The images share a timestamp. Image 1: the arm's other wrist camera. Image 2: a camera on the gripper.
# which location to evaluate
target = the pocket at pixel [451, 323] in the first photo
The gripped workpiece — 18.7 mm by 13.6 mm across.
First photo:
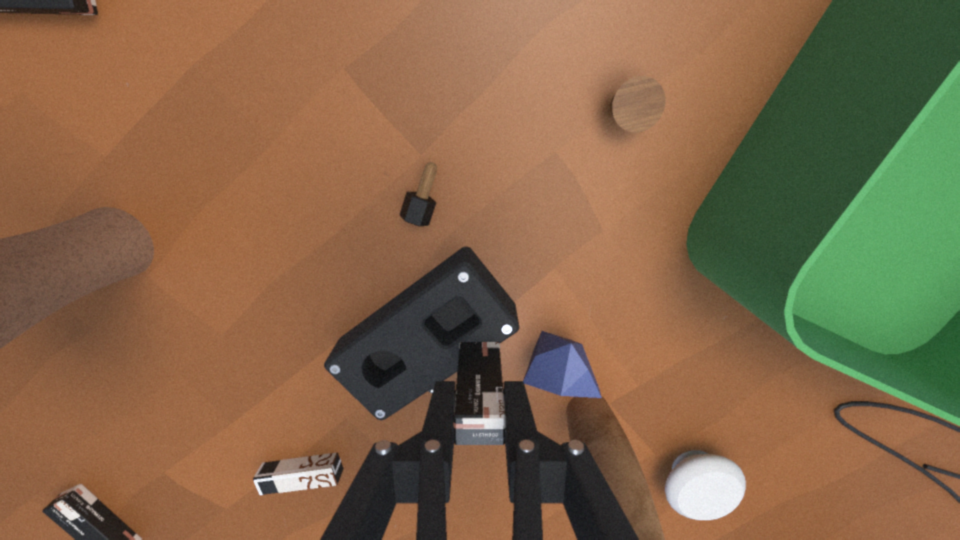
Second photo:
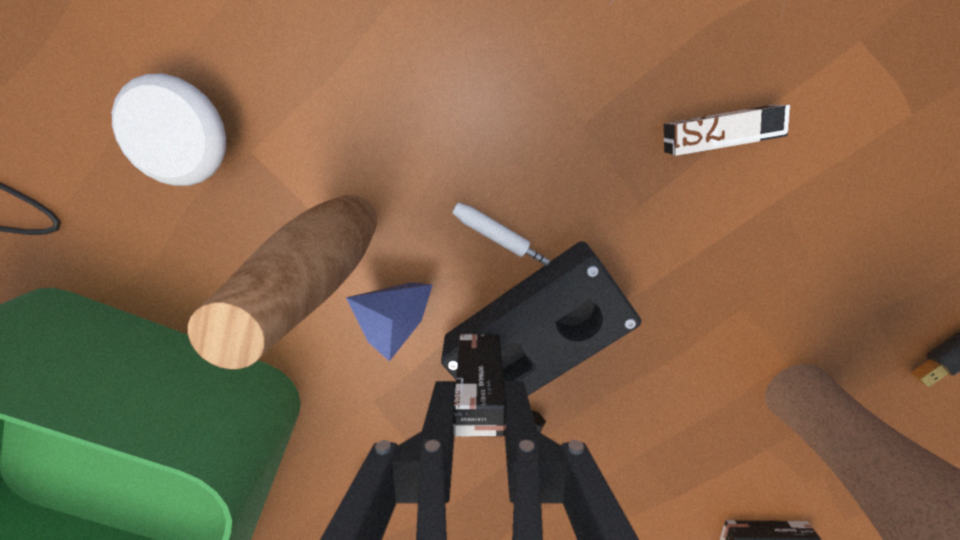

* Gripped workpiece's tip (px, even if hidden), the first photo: (479, 353)
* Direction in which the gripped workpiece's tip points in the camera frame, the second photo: [0.00, -0.36, 0.93]
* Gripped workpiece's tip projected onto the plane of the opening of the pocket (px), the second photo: (479, 342)
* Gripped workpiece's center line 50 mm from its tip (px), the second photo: (479, 414)
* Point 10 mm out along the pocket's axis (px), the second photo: (507, 379)
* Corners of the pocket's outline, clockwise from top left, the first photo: (421, 323), (459, 296), (482, 323), (444, 349)
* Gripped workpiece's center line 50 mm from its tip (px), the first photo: (479, 423)
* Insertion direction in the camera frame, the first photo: [0.00, -0.36, 0.93]
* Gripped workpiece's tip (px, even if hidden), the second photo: (479, 346)

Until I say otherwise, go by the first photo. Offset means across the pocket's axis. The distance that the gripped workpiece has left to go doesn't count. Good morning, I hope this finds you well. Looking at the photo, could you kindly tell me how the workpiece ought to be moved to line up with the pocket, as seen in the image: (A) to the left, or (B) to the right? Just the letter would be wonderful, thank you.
A

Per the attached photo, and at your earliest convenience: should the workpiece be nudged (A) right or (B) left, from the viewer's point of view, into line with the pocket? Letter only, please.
B
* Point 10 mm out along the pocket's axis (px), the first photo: (450, 333)

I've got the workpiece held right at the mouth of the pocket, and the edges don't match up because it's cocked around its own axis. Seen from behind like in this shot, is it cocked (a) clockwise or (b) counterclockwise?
a

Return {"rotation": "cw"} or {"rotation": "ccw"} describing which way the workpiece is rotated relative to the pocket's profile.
{"rotation": "cw"}
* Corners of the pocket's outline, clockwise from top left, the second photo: (477, 367), (514, 343), (535, 368), (498, 391)

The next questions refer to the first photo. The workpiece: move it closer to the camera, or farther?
Closer
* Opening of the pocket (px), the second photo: (506, 368)
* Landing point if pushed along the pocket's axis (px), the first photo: (479, 349)
